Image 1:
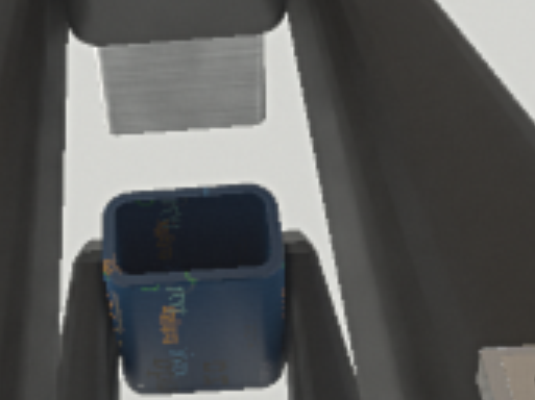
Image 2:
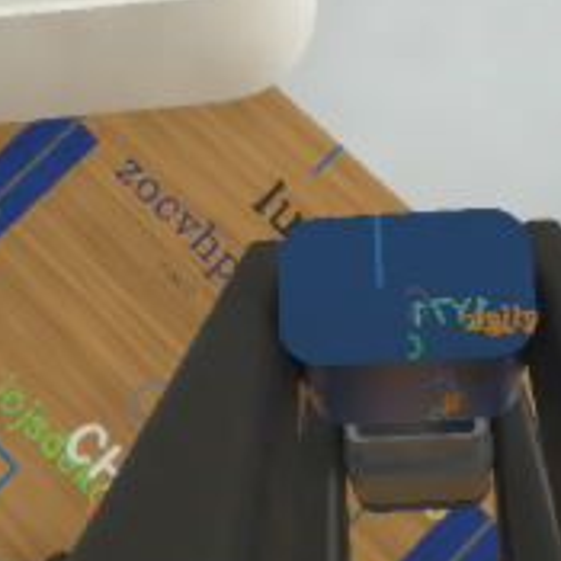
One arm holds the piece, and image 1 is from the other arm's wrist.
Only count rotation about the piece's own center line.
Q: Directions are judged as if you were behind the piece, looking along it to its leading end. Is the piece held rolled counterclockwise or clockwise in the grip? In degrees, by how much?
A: clockwise, 1.3°
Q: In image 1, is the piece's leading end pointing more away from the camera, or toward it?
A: toward
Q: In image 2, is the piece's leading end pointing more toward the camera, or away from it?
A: away
